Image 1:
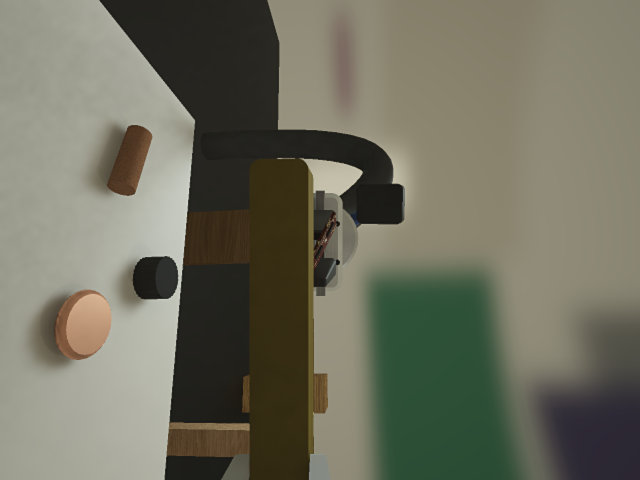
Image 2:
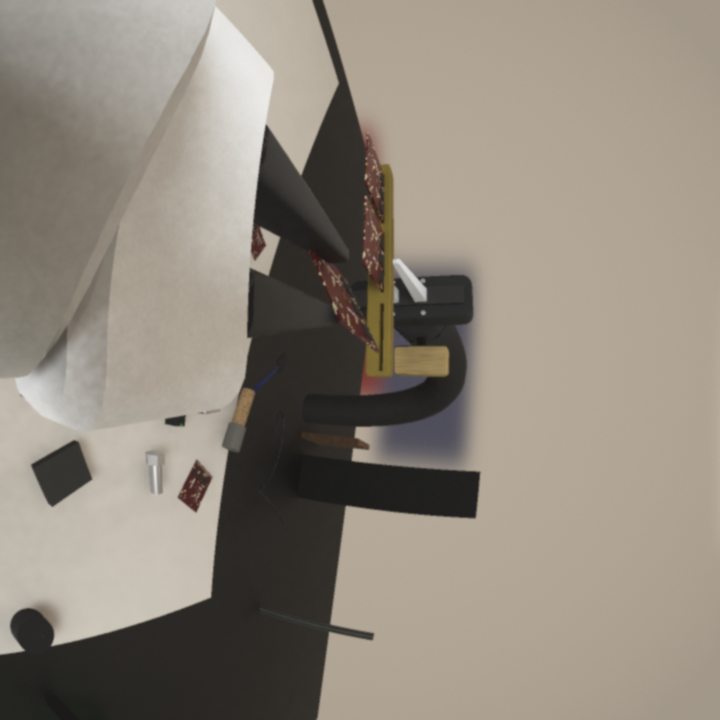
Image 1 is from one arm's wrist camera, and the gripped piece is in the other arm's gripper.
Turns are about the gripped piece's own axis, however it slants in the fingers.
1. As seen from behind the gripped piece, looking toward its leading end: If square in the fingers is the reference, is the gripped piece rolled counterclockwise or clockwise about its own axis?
Counterclockwise
